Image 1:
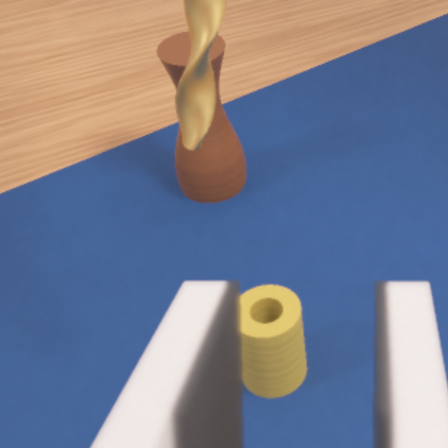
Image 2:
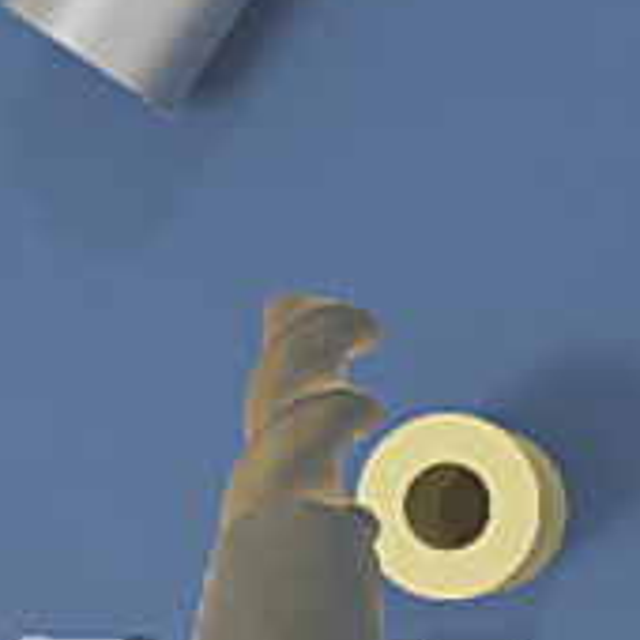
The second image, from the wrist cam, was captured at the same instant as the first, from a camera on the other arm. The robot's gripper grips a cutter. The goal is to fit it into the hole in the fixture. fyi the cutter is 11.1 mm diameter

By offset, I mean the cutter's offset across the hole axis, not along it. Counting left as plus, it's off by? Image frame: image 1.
15 mm
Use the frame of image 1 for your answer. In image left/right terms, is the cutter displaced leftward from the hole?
Yes
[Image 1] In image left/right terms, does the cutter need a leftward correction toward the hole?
No
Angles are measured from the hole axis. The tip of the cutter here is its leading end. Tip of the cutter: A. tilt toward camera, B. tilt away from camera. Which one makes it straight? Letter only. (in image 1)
B
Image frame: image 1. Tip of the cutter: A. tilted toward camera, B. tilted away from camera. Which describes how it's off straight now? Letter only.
A
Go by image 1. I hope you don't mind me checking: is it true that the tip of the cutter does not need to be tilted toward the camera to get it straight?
Yes
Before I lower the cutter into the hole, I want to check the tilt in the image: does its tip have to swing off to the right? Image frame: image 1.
Yes
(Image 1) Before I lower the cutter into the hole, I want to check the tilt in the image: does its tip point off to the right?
No
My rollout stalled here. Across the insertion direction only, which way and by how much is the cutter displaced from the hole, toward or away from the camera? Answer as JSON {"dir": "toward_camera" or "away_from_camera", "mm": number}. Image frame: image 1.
{"dir": "toward_camera", "mm": 5}
